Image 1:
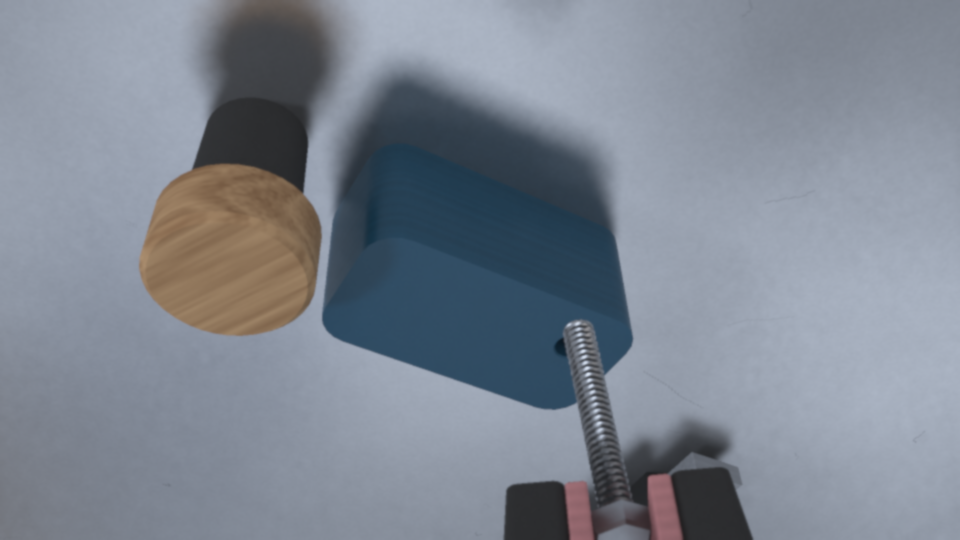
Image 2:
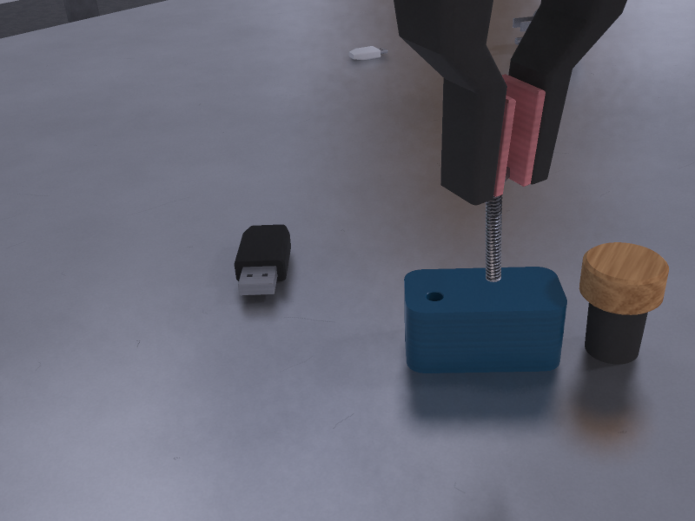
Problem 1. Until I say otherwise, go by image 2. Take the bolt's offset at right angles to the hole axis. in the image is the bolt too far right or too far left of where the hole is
too far right
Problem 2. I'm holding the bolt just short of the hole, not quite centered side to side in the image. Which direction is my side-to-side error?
Rightward.
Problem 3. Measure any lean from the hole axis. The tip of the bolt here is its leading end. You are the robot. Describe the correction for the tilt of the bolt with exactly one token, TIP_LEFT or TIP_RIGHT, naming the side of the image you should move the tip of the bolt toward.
TIP_LEFT
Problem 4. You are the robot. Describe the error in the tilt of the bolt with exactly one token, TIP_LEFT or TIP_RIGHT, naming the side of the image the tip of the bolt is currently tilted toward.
TIP_RIGHT
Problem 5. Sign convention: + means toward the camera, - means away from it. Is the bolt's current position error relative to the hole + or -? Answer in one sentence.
The error is +.
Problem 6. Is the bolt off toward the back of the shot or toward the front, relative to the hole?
Toward the front
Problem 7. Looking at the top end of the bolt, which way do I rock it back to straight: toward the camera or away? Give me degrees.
Away from the camera, 3°
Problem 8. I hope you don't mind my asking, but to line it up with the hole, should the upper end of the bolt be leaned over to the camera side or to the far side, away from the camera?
Far side
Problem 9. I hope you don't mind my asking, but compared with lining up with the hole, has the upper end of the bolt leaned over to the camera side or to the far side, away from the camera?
Camera side
